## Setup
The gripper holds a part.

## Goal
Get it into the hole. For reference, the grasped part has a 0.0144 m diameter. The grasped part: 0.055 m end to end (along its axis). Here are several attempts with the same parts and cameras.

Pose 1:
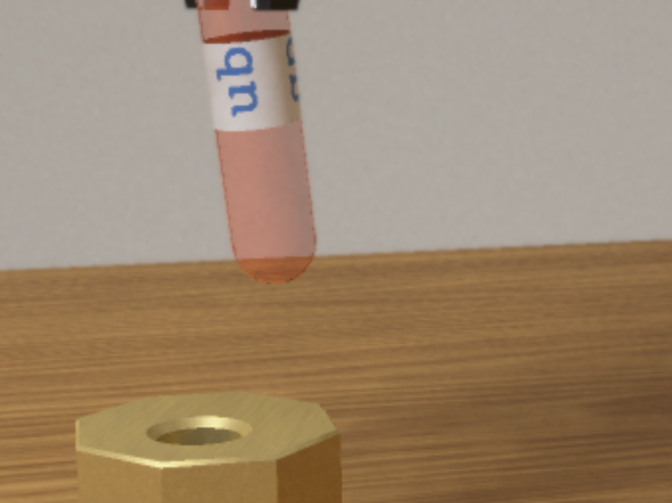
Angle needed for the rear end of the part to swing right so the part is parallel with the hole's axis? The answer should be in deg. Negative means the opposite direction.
6

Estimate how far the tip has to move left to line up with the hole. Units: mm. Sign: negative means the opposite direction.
14.9

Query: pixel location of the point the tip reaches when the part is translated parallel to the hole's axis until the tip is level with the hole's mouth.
(283, 434)

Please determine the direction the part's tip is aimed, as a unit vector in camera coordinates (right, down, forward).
[0.10, 0.92, 0.37]

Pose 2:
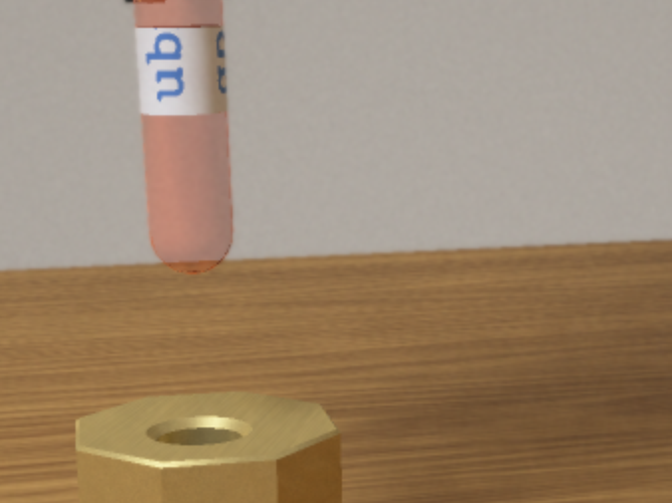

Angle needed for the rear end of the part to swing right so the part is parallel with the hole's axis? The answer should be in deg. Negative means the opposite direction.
1

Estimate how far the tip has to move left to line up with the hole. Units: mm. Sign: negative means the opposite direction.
0.2

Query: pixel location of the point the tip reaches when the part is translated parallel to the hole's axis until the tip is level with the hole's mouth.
(200, 430)

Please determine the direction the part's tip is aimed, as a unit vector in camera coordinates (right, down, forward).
[0.02, 0.95, 0.30]

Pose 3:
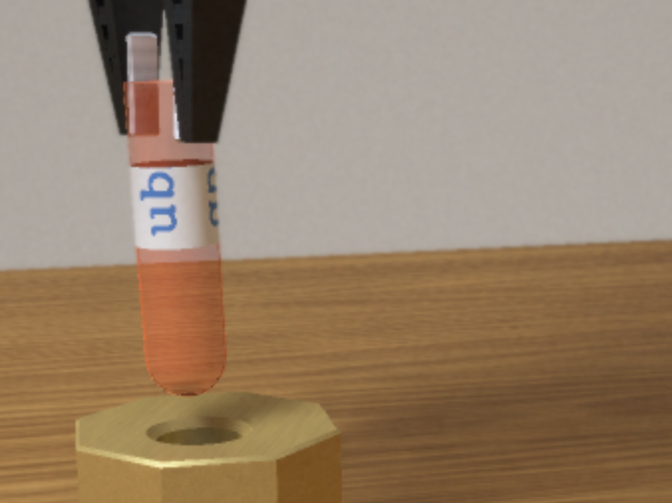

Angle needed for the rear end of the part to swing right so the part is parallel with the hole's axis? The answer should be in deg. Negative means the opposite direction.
2

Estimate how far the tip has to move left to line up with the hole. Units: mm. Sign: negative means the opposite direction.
-1.6

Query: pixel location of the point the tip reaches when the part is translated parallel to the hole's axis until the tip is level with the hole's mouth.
(190, 427)

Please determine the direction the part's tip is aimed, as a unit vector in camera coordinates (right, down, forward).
[0.03, 0.96, 0.27]

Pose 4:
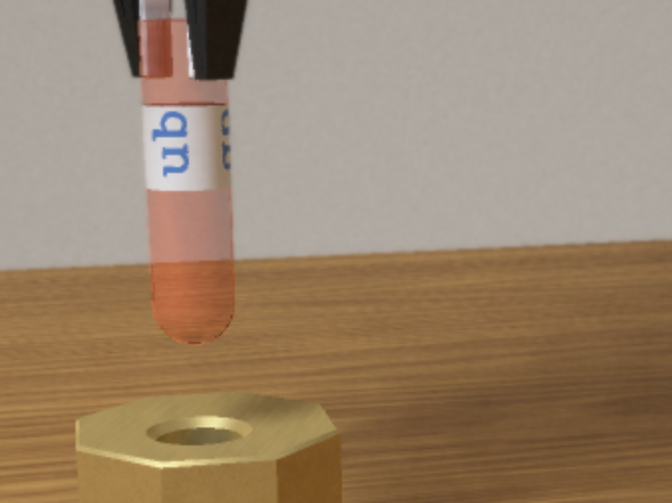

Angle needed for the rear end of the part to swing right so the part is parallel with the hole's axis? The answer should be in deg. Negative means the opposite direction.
0

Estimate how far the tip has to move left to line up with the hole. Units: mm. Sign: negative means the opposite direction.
0.0

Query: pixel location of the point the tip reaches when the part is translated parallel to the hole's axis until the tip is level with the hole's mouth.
(199, 430)

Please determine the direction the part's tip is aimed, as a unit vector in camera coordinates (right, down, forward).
[0.01, 0.96, 0.26]

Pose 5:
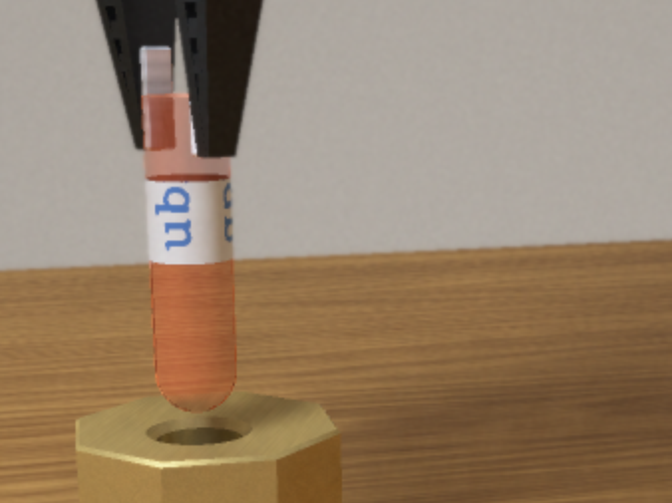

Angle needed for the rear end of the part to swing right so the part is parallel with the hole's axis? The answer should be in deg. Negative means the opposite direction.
0

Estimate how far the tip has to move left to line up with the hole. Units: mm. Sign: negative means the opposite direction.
-0.1

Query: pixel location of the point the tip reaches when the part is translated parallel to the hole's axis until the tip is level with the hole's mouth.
(198, 430)

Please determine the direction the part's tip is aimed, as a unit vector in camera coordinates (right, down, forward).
[0.00, 0.96, 0.27]

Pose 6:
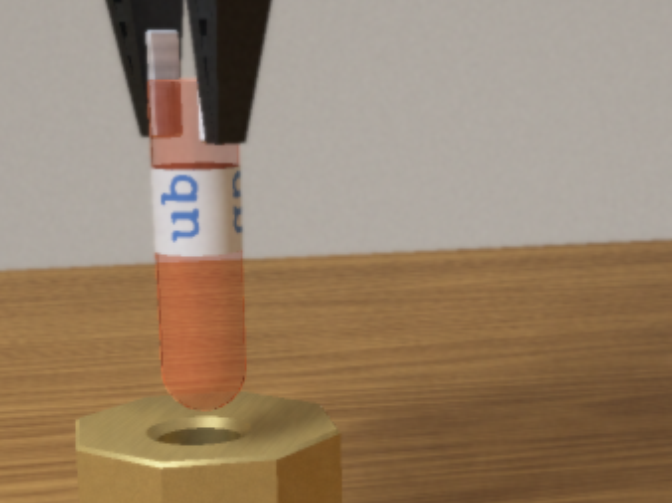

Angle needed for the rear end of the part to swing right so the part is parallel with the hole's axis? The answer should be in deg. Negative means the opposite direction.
0

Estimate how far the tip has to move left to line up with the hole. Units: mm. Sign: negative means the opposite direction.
1.2

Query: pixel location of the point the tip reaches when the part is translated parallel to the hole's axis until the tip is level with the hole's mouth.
(207, 445)

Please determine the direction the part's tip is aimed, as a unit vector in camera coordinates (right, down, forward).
[0.01, 0.96, 0.26]

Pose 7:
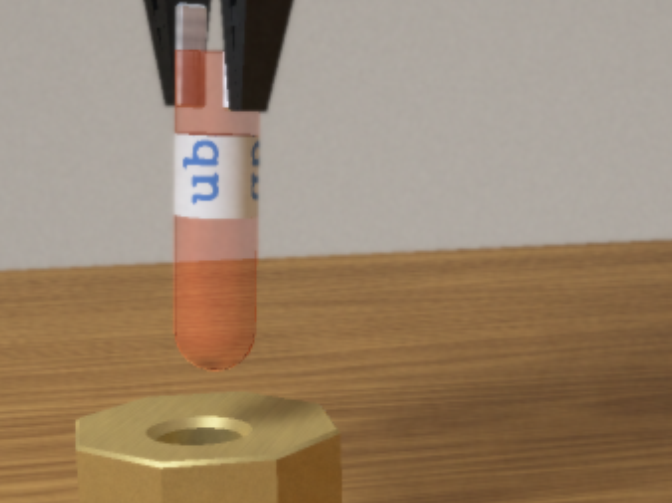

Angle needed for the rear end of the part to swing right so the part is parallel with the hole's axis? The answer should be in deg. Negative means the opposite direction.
-3

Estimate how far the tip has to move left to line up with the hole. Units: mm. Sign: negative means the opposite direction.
3.2

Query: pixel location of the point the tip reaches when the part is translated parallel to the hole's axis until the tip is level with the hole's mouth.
(216, 428)

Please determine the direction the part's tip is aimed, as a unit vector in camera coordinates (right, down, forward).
[-0.04, 0.97, 0.23]
